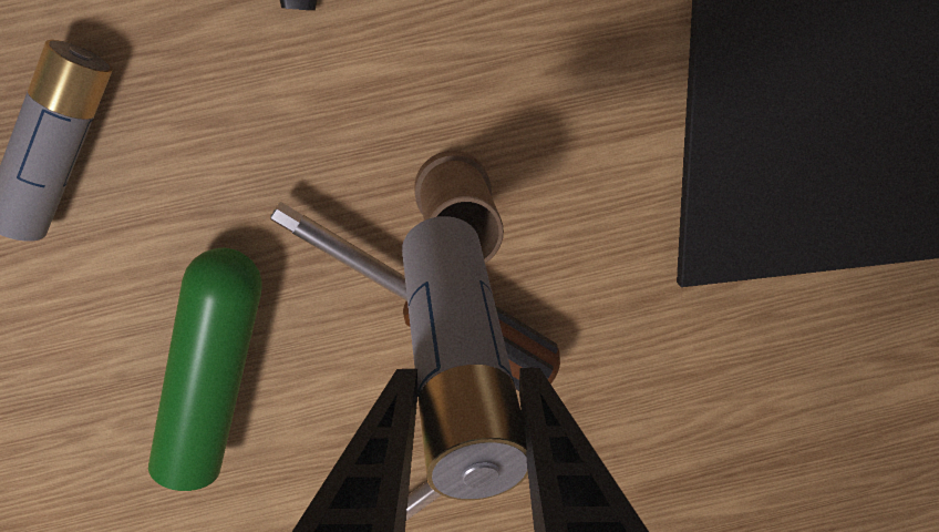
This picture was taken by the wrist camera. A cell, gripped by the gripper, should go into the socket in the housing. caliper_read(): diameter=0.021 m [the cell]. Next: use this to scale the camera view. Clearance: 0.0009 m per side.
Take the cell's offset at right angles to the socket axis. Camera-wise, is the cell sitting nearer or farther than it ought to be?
nearer
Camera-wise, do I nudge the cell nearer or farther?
farther
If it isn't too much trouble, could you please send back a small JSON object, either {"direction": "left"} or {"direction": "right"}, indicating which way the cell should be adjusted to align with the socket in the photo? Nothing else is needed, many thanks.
{"direction": "right"}
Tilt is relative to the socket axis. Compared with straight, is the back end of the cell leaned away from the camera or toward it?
Away from the camera
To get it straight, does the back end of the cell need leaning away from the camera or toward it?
Toward the camera
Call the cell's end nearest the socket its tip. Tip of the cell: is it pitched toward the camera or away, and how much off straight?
Toward, 17°
